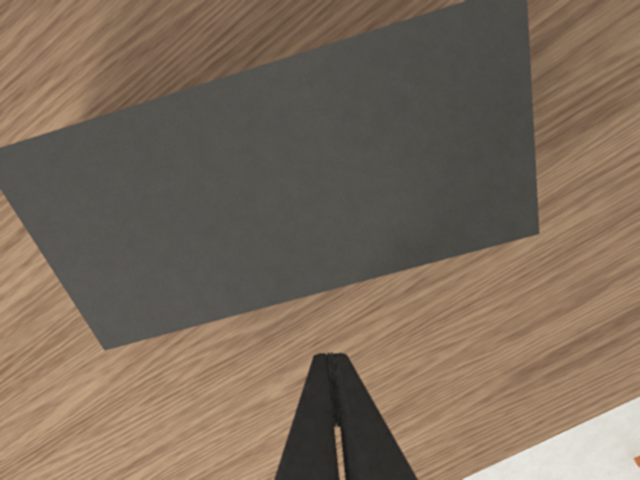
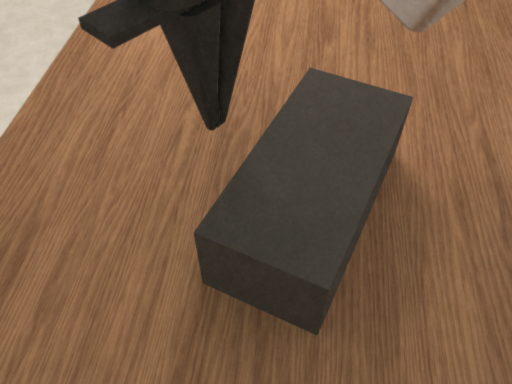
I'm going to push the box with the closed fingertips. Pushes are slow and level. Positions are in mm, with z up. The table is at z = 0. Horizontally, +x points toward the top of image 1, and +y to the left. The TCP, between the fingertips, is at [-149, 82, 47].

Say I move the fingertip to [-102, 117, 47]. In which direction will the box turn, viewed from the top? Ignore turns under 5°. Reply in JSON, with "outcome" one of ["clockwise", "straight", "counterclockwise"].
{"outcome": "clockwise"}
